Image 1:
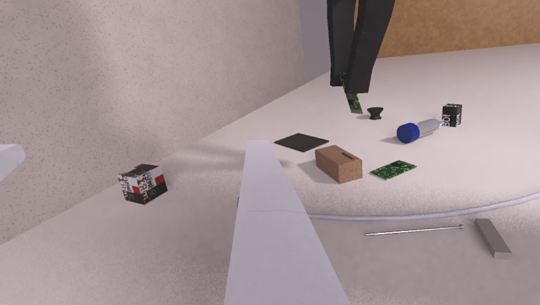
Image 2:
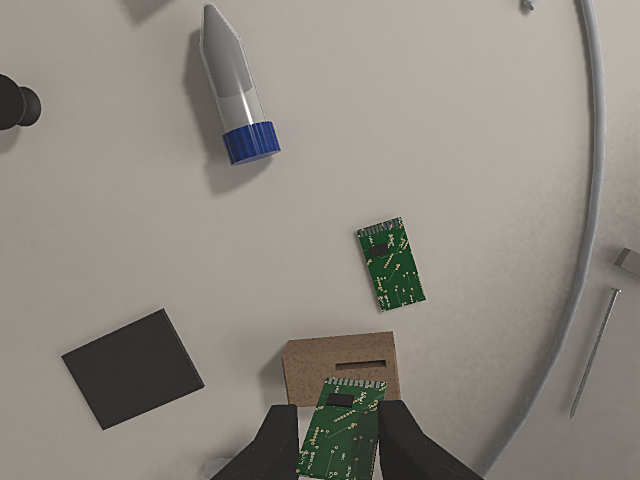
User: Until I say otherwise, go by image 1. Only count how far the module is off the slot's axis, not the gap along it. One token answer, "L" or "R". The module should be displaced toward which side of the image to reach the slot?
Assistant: L

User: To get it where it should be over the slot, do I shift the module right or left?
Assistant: left

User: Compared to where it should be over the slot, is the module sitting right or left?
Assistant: right

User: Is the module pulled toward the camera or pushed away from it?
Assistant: pushed

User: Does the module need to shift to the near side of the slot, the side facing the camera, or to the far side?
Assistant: near

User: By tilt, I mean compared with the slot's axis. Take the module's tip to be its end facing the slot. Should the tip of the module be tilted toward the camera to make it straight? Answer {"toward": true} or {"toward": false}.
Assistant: {"toward": false}

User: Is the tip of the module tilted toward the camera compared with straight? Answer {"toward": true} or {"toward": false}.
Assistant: {"toward": true}

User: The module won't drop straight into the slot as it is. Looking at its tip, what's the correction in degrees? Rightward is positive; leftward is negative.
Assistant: -14.3°

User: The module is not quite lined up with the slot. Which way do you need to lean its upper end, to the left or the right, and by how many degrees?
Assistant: To the right, 14.3°

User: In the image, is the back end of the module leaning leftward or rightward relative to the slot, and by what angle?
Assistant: Leftward, 14.3°
